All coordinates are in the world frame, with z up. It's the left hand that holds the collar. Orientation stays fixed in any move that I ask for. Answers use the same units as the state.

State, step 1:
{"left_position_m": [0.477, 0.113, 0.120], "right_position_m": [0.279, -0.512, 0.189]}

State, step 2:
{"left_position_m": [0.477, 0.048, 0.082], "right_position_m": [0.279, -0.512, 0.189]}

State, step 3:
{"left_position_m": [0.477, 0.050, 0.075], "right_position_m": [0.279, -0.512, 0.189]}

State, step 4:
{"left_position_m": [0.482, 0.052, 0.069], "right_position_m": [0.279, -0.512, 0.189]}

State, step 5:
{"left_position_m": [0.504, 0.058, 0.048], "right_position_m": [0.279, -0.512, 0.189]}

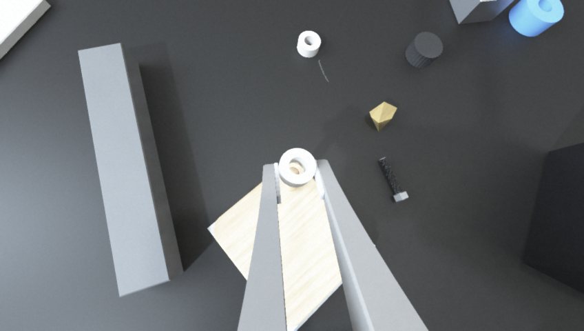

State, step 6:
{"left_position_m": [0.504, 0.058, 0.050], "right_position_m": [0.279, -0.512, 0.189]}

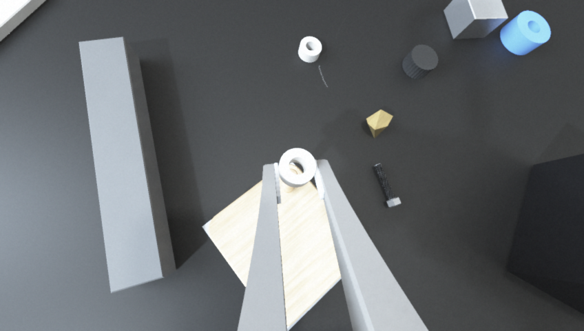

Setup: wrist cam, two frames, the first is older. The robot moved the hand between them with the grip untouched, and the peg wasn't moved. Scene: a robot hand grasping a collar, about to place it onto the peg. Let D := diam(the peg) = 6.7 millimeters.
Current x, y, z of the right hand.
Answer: [0.279, -0.512, 0.189]
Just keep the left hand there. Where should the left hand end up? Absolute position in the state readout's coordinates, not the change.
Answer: [0.504, 0.058, 0.050]
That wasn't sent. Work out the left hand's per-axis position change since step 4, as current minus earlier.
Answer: [0.022, 0.006, -0.019]
